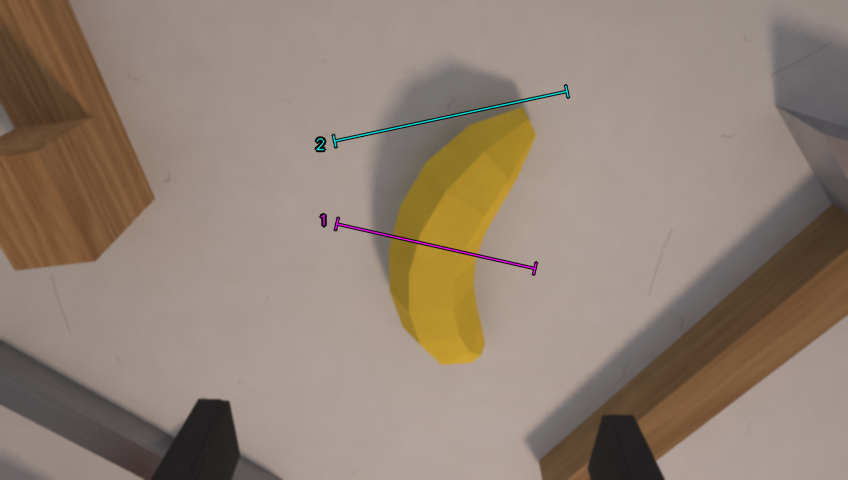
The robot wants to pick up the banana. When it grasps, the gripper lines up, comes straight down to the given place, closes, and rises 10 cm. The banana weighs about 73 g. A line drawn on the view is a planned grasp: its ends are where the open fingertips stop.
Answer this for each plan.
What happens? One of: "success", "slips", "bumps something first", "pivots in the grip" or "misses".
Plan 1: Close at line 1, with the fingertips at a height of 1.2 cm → success
